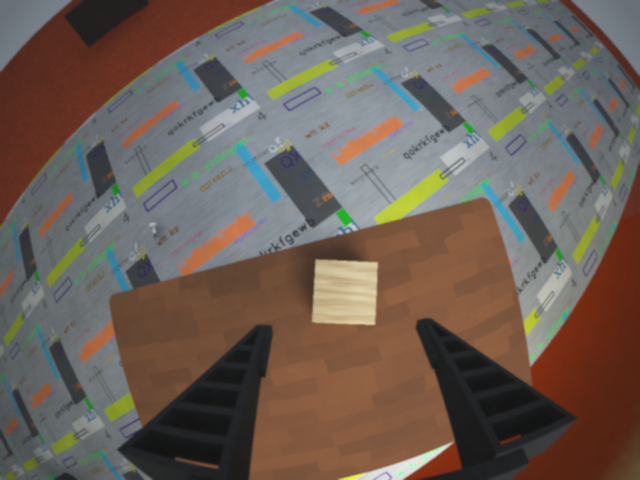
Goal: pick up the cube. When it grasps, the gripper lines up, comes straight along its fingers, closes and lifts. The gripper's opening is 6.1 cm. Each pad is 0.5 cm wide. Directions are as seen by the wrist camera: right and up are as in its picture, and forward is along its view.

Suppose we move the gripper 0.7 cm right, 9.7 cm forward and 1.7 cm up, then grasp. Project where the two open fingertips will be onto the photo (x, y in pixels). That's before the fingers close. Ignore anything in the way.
[303, 267] and [383, 264]

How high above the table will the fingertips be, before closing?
4.0 cm

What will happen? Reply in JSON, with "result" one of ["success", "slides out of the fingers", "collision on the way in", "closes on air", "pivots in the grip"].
{"result": "success"}

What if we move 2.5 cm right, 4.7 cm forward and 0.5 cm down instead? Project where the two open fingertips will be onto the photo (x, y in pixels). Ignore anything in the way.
[329, 312] and [428, 307]

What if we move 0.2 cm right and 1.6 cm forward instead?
[281, 318] and [408, 314]

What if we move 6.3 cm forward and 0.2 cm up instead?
[288, 295] and [384, 293]

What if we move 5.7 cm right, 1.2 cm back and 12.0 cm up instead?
[405, 50] and [514, 72]

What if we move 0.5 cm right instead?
[284, 329] and [426, 322]

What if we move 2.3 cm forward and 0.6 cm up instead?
[279, 303] and [401, 299]

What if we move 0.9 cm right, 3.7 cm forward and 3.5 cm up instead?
[299, 244] and [410, 242]

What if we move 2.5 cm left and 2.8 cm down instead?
[222, 382] and [357, 384]
